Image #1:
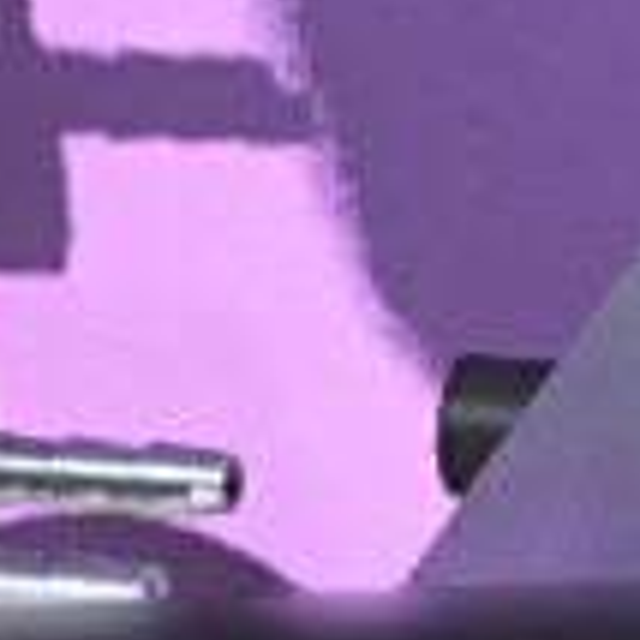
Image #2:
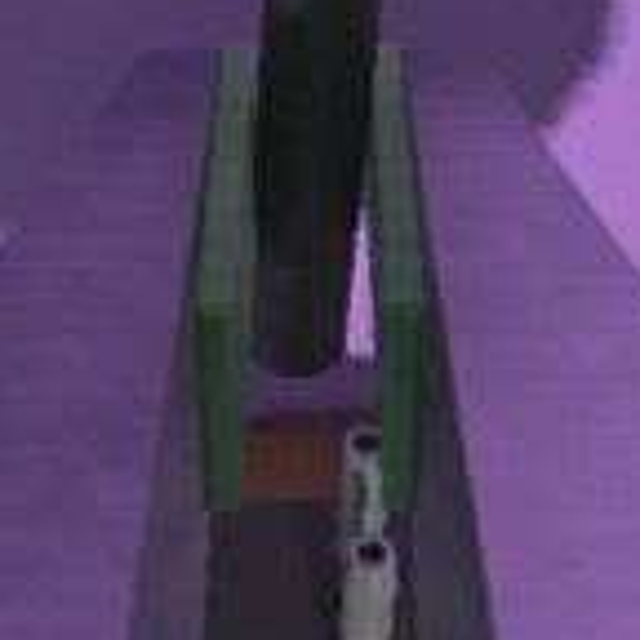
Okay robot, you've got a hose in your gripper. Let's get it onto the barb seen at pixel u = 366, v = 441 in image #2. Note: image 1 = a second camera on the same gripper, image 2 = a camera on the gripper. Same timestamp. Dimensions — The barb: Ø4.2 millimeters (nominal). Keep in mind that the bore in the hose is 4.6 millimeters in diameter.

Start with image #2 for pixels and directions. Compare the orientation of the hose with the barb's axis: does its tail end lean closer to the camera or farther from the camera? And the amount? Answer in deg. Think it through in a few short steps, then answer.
If it were straight, the hose would be seen about 44° from end-on
It's seen about 44° from end-on
Its tail end leans 44 - 44 = 0°
=> 0°
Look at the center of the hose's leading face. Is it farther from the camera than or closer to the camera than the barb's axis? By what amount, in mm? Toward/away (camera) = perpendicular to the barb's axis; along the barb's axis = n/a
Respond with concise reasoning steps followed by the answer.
Image #2: leading end at [295, 343], barb at [366, 441]
Image #1: leading end at [455, 425], barb at [232, 483]
Let g be the gap along the axis, d the offset away from image #2's camera, and s the offset to the right in image #2
s ≈ -5.6 mm
In image #2 it looks 6.5 mm out along the axis: 0.66 g + 0.75 d + 0.03 s = 6.5
In image #1 it looks 10.3 mm out along the axis: 0.93 g + 0.33 d + 0.19 s = 10.3
Solving: g = 13.2 mm, d = -2.7 mm
=> closer, 2.7 mm
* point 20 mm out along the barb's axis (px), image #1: [609, 507]
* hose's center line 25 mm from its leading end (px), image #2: [318, 58]
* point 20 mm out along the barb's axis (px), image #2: [380, 251]
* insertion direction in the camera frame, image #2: [-0.03, 0.77, 0.64]
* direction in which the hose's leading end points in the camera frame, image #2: [-0.06, 0.76, 0.65]
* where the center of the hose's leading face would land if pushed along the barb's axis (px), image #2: [292, 464]
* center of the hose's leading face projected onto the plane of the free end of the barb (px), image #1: [195, 410]
